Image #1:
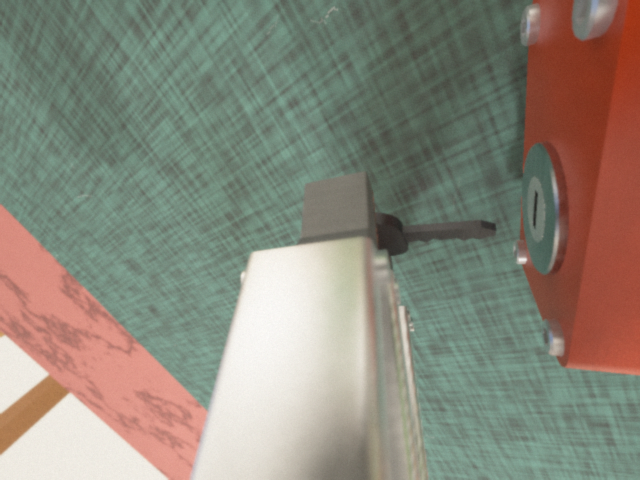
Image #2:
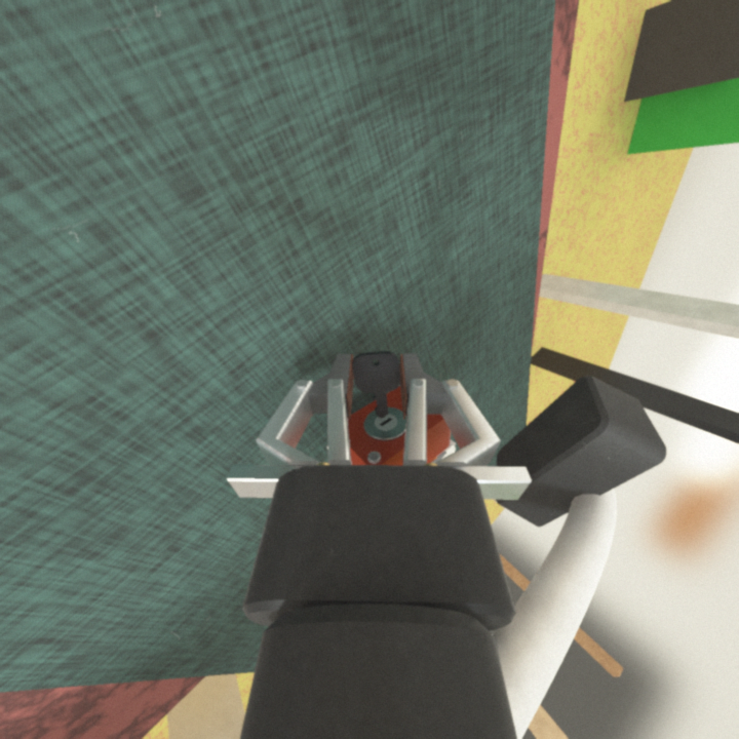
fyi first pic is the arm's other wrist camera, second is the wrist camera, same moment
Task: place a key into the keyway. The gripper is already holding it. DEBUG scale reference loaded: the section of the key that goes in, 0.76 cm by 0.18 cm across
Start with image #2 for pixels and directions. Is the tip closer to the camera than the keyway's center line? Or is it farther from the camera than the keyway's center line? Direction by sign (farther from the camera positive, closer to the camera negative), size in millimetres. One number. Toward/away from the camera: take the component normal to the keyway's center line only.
-3.0
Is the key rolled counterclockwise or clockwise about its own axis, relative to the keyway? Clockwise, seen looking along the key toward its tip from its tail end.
Clockwise
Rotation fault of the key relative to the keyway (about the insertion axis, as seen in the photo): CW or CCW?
CW
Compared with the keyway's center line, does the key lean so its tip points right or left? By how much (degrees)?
0°
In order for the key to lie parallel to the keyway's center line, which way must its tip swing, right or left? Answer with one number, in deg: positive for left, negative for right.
0
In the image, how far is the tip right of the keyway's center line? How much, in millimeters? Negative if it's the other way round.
-2.0
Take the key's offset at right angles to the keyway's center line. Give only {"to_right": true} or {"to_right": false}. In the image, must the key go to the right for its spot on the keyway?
{"to_right": true}
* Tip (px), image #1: (495, 229)
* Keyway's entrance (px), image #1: (535, 209)
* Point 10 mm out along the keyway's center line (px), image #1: (480, 214)
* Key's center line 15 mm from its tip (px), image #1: (423, 234)
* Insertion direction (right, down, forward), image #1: [0.90, -0.06, -0.42]
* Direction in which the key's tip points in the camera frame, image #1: [0.90, -0.06, -0.42]
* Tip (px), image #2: (382, 416)
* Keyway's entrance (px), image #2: (386, 421)
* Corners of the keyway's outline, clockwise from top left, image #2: (379, 424), (389, 417), (392, 419), (381, 426)
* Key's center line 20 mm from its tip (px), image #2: (378, 389)
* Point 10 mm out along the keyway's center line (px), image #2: (384, 409)
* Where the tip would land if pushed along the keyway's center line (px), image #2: (383, 425)
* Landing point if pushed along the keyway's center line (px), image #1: (536, 226)
